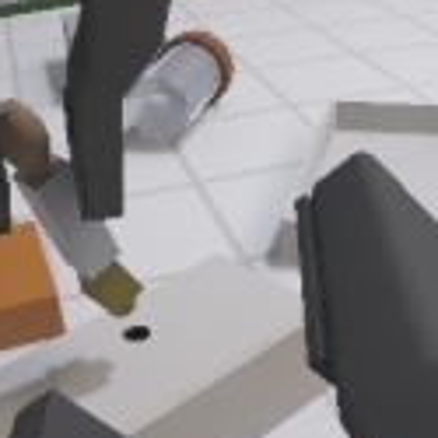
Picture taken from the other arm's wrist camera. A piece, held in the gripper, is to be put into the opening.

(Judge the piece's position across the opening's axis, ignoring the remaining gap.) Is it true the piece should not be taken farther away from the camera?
No
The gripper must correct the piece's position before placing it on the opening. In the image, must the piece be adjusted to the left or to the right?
To the right
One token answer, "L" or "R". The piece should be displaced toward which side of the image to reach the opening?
R
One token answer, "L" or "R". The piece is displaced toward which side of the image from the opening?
L
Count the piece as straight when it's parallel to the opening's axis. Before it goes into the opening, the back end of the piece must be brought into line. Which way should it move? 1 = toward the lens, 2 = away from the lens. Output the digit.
2
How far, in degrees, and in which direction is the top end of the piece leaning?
16° to the left
